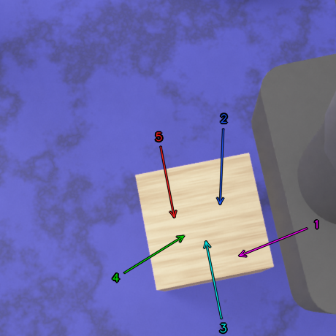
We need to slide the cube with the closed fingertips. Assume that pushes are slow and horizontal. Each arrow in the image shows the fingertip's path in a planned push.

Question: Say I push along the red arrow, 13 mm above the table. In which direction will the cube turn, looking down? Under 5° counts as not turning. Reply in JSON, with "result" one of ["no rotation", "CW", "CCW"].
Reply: {"result": "CCW"}
